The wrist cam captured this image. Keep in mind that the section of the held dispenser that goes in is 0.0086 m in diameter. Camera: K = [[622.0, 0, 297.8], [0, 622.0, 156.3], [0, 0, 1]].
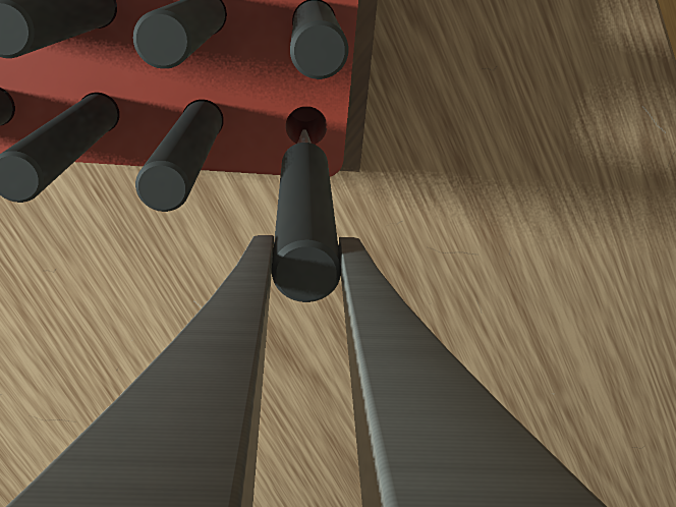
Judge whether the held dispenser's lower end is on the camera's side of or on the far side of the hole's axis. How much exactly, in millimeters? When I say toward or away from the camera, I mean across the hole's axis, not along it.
Far side, 1.4 mm
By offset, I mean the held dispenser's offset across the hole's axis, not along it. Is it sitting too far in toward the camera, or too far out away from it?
Too far out away from it
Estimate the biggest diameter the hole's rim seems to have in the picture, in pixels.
42 px
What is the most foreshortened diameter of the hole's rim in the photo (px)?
40 px
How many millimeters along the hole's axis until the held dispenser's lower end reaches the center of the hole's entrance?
2.4 mm
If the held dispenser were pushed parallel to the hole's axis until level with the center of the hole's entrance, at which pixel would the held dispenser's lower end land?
(304, 130)
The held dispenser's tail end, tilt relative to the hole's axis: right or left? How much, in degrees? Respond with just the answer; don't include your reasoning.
0 deg
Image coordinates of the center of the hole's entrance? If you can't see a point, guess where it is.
(306, 126)
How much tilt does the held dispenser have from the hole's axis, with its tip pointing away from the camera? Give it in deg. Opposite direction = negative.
0
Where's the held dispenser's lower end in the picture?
(304, 131)
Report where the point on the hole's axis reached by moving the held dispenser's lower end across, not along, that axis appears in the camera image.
(306, 128)
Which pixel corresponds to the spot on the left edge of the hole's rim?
(285, 126)
